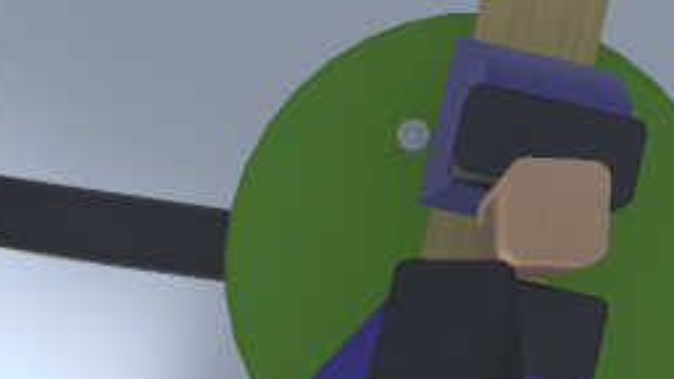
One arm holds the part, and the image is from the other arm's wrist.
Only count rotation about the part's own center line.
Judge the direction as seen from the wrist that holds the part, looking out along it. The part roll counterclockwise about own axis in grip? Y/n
no

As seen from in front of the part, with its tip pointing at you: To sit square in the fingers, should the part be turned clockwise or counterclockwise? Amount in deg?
clockwise, 10°

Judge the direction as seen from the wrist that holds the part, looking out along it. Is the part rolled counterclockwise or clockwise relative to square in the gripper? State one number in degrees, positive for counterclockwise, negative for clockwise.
-10
